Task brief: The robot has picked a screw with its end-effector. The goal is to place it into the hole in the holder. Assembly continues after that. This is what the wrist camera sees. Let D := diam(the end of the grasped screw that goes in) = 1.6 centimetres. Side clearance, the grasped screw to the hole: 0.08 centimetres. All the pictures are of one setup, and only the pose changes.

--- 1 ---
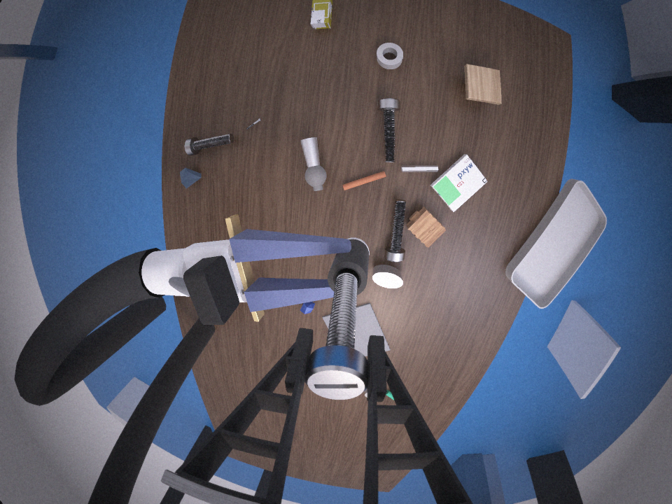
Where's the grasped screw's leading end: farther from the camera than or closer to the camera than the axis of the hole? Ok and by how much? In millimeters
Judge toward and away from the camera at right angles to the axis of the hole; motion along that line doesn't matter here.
Farther, 0.4 mm
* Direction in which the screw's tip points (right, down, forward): [0.08, -0.48, 0.87]
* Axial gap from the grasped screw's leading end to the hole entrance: 1.3 mm

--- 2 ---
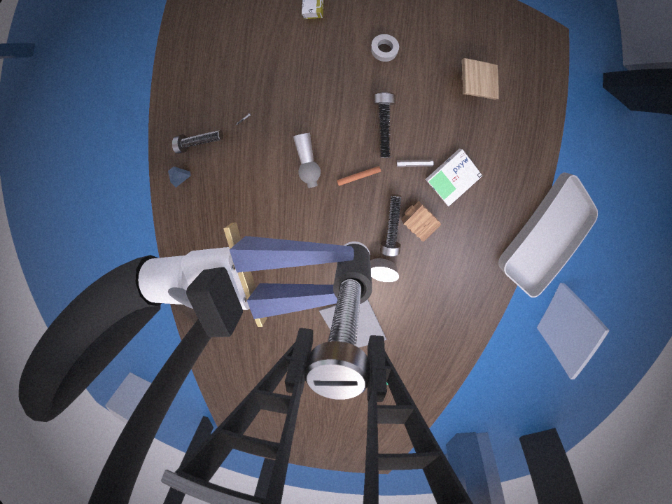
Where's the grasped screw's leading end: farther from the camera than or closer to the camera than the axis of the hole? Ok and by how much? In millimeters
Closer, 1.6 mm
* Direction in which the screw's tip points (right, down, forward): [0.12, -0.39, 0.91]
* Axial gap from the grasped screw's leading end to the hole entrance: 0.8 mm
